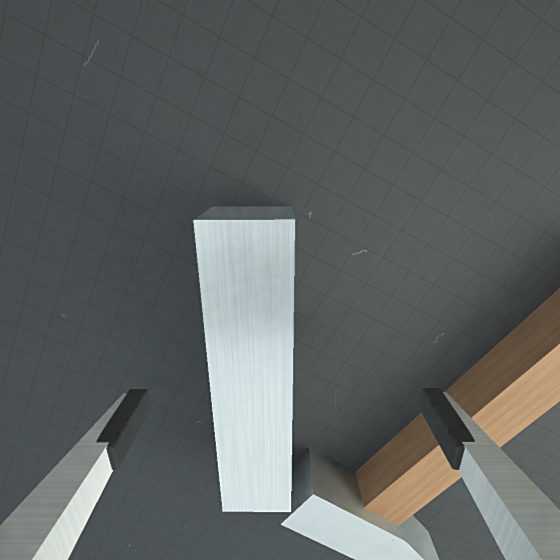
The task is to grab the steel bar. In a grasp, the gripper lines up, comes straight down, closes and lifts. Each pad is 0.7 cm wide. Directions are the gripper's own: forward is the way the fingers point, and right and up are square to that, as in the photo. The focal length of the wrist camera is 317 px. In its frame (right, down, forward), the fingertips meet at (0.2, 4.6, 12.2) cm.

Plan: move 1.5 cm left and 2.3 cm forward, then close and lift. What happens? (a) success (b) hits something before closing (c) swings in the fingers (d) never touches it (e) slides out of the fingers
a

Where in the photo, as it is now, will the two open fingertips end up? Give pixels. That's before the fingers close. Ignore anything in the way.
(136, 363) and (364, 362)

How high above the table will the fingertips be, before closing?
0.8 cm
